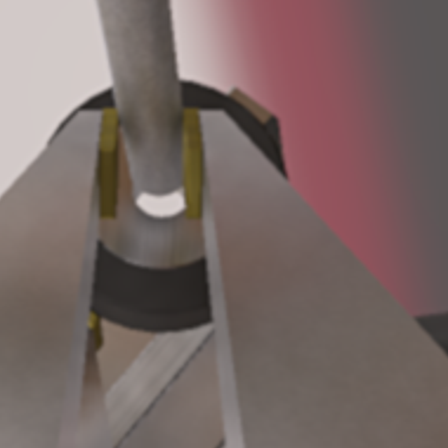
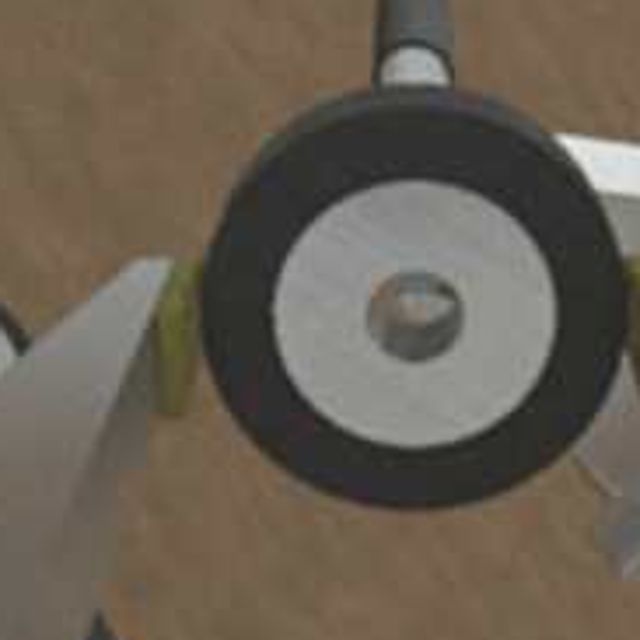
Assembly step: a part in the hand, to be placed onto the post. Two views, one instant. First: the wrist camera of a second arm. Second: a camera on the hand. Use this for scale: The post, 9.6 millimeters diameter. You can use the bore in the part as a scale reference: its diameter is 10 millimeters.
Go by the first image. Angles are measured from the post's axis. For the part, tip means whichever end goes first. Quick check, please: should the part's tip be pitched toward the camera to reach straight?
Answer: No
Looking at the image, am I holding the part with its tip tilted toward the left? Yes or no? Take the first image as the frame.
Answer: No
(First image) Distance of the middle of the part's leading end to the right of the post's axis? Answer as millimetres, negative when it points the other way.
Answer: -0.1
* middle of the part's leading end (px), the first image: (162, 188)
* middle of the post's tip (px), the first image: (159, 170)
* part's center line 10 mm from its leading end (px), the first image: (161, 210)
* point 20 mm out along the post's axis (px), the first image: (167, 220)
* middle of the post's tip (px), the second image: (414, 254)
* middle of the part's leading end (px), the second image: (414, 280)
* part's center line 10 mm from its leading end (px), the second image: (415, 311)
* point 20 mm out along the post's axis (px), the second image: (414, 334)
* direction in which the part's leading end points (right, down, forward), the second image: [-0.03, -0.33, 0.94]
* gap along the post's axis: 7.1 mm
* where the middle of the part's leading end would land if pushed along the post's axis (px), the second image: (414, 253)
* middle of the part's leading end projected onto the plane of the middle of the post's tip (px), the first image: (159, 169)
